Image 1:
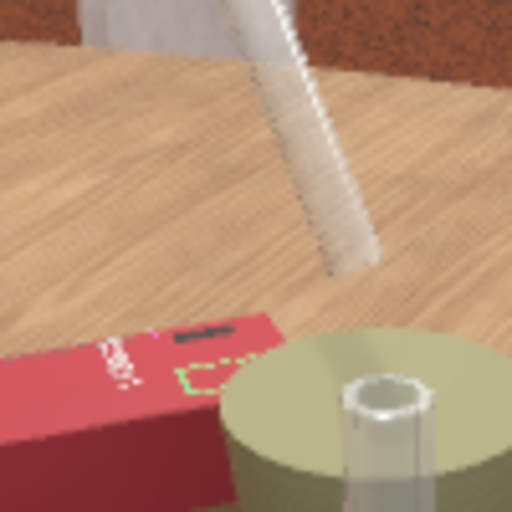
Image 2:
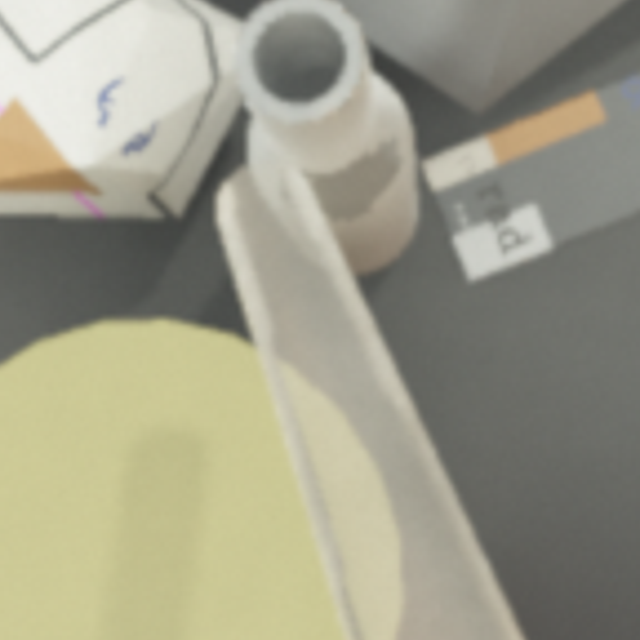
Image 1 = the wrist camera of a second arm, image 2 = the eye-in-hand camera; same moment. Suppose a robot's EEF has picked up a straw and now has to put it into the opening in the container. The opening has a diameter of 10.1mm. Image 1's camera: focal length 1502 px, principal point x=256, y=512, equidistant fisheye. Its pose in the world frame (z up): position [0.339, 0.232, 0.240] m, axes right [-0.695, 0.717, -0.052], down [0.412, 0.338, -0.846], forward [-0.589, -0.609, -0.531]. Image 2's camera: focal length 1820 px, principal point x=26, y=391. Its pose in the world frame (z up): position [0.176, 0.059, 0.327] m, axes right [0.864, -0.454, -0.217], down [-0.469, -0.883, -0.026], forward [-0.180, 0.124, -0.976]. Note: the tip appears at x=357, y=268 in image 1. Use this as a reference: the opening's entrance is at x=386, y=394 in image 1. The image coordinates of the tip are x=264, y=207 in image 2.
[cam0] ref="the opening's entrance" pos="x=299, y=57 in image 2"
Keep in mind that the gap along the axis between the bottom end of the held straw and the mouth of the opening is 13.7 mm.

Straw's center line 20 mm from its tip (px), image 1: x=311, y=152
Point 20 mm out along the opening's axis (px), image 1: x=384, y=274
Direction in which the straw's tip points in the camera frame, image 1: [0.36, 0.92, 0.17]
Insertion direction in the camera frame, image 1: [0.05, 0.85, 0.53]
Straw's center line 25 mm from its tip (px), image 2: x=299, y=297
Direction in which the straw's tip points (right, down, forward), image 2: [0.00, -0.40, 0.92]
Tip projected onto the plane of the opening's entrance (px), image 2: x=276, y=223
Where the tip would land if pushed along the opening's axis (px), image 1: x=359, y=345
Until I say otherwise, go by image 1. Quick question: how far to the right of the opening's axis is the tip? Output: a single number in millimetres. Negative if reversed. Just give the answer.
-4.2
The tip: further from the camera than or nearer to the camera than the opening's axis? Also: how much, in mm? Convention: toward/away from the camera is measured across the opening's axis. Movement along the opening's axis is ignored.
Further, 17.3 mm
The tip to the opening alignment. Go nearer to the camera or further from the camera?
Nearer
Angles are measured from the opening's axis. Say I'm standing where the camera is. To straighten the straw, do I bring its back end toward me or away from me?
Toward
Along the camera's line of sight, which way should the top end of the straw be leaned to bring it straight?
Toward the camera
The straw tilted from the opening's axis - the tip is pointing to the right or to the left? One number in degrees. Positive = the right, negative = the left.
20
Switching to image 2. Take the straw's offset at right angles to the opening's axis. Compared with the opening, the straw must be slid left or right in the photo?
Right
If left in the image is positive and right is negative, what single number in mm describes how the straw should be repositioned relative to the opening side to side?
-2.5 mm
